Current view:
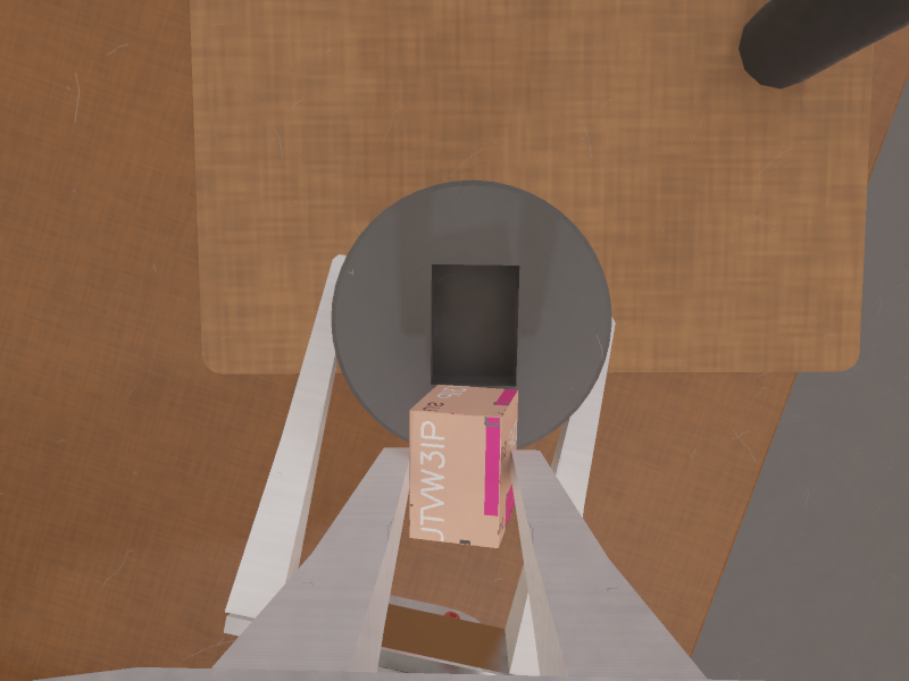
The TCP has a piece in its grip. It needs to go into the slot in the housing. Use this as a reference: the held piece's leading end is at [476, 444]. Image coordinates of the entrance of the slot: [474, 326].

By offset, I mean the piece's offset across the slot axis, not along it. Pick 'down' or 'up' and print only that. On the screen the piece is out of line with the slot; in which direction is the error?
down
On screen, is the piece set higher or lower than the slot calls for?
lower
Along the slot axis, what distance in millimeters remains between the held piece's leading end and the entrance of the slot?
Unclear from nearly end-on: probably 3 to 20 mm. A side view would help.
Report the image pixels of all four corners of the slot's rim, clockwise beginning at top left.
[431, 264], [519, 265], [516, 386], [430, 384]
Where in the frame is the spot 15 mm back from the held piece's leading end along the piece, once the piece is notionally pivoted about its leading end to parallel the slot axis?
[477, 468]
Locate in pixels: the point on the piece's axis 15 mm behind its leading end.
[461, 467]
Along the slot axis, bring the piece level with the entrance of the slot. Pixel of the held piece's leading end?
[475, 426]
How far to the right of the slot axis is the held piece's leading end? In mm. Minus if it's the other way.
0
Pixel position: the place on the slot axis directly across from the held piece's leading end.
[475, 336]
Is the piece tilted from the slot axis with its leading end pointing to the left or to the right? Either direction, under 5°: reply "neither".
right
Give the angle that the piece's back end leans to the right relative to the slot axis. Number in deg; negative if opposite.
-12
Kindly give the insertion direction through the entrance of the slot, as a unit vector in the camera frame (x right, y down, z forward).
[0.02, -0.18, 0.98]
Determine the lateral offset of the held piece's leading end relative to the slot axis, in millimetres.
24
